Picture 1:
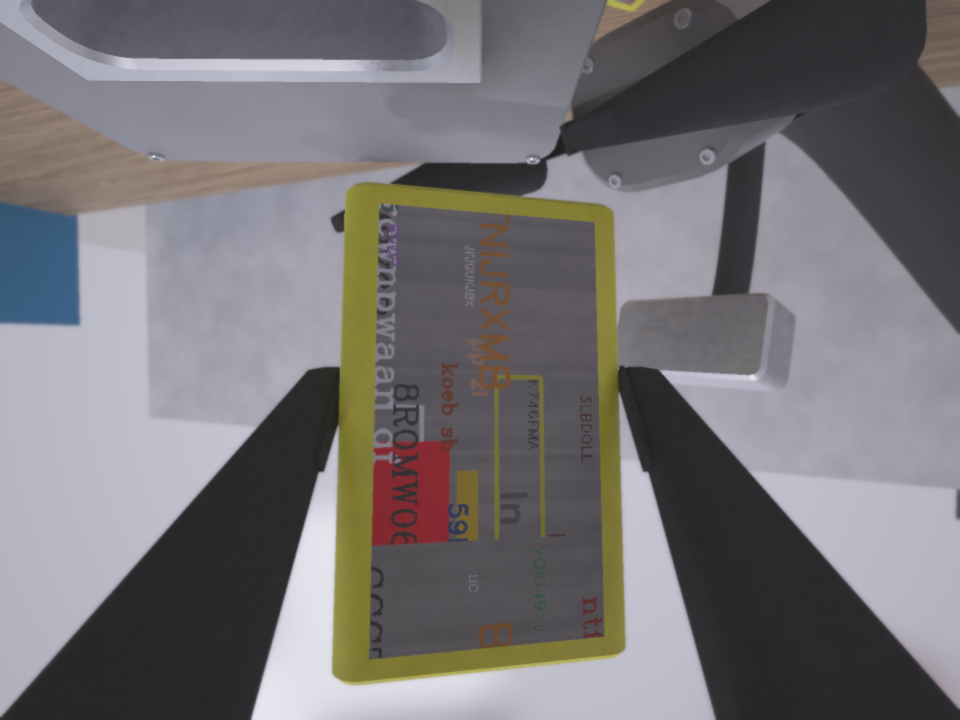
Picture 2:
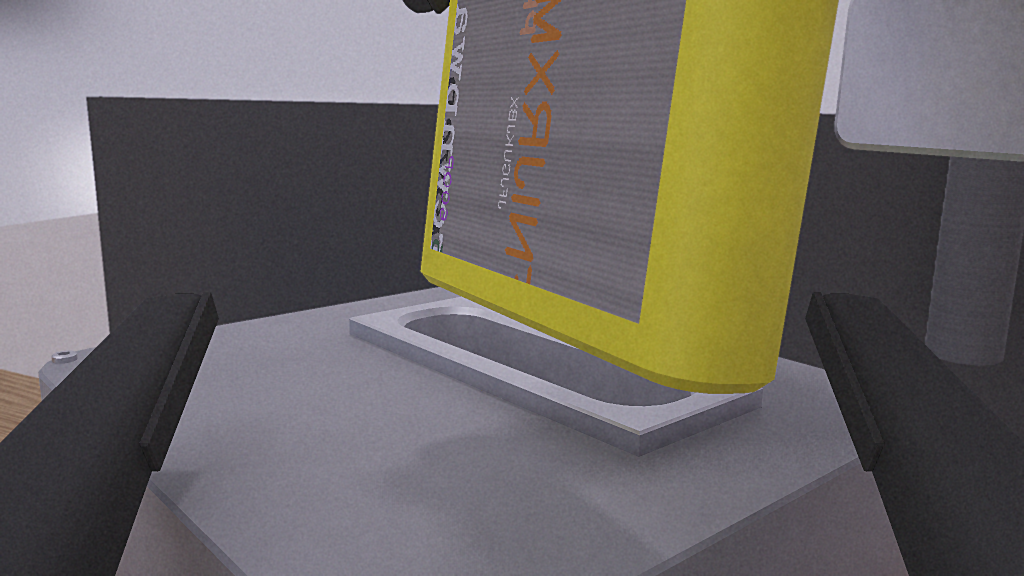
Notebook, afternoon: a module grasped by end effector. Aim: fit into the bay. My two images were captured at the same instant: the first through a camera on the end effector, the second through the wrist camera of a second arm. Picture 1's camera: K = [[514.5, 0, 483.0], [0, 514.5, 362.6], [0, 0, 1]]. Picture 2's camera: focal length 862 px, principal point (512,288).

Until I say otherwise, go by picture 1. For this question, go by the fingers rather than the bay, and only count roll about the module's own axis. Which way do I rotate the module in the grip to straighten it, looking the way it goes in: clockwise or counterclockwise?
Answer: counterclockwise

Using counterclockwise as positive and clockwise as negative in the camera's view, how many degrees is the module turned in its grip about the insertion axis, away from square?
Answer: -12°

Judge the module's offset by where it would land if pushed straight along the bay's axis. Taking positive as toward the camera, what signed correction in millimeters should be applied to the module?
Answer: +23.4 mm

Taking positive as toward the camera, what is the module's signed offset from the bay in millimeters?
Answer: -23.4 mm

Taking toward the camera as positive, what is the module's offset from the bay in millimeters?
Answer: -23.4 mm

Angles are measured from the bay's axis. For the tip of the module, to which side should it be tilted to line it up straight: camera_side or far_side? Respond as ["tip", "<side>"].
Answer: ["tip", "camera_side"]

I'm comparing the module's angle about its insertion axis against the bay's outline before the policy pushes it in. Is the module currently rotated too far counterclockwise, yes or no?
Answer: No.

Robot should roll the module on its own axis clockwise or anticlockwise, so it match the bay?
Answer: anticlockwise

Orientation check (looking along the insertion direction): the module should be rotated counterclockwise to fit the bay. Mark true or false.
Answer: True

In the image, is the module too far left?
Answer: No
